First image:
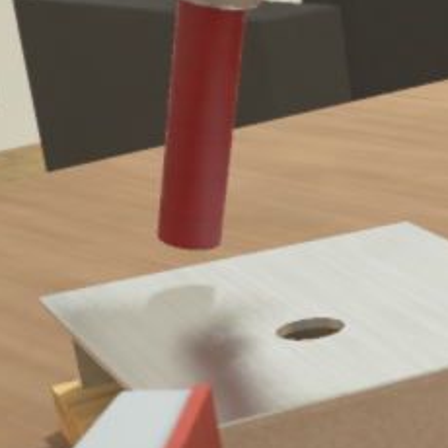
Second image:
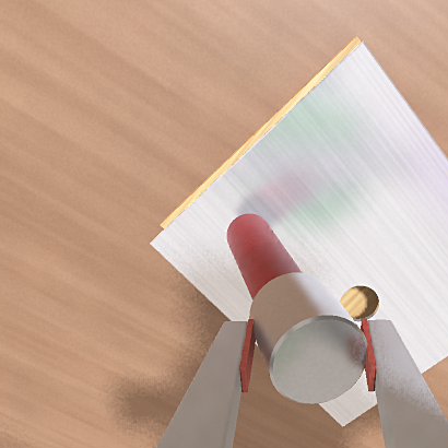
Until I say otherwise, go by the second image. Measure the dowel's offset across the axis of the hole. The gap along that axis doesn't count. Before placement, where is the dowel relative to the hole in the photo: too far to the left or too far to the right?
It's too far to the left.

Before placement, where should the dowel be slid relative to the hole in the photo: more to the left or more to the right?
It should be slid more to the right.

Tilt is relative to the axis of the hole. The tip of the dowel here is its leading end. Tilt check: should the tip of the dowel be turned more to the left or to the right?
right

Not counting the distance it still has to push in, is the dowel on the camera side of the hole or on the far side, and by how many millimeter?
On the camera side, 24.7 mm.

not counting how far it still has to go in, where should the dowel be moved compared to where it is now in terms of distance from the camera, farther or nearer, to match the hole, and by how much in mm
farther, 24.7 mm

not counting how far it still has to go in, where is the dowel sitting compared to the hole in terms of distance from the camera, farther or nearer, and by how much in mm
nearer, 24.7 mm
